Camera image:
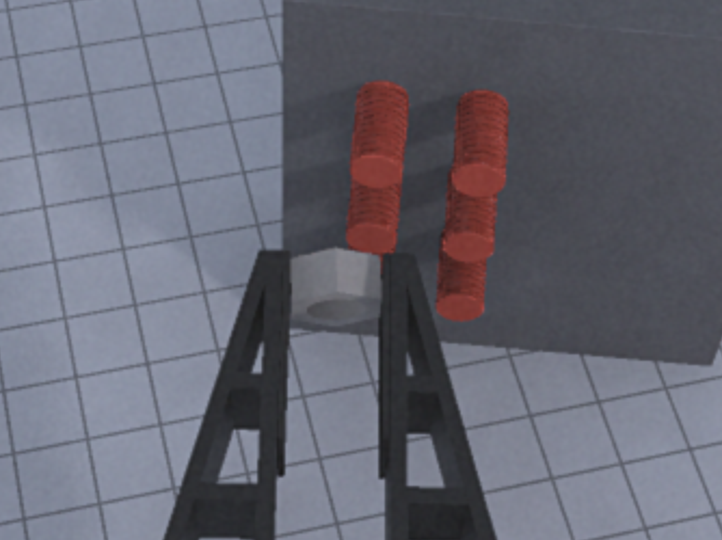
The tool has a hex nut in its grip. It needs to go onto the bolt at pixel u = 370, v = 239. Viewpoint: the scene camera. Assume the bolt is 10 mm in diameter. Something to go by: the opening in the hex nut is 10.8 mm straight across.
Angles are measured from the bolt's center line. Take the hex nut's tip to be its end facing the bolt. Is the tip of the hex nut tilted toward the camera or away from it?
toward
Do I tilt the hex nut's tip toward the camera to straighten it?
No.
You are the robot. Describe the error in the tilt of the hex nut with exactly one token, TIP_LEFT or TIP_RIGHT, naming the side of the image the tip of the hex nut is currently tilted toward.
TIP_LEFT
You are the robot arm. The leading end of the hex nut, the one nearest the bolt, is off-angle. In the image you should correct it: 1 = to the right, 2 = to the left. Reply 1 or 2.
1
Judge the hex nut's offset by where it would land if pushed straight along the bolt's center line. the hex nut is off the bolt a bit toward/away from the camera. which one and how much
toward, 11 mm
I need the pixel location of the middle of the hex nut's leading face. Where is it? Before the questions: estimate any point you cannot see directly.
[334, 265]
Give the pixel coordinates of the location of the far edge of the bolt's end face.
[369, 254]
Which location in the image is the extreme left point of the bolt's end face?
[346, 237]
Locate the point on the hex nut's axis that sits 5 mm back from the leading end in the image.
[335, 291]
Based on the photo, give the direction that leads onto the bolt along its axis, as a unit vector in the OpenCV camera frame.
[0.08, -0.82, 0.57]
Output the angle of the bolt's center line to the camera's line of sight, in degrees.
55°
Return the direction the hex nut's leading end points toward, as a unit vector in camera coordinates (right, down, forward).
[-0.05, -0.93, 0.37]
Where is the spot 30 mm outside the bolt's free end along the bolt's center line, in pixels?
[357, 373]
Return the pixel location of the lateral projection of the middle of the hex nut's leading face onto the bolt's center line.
[364, 301]
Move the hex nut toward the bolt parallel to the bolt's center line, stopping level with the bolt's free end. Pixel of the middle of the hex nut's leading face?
[341, 203]
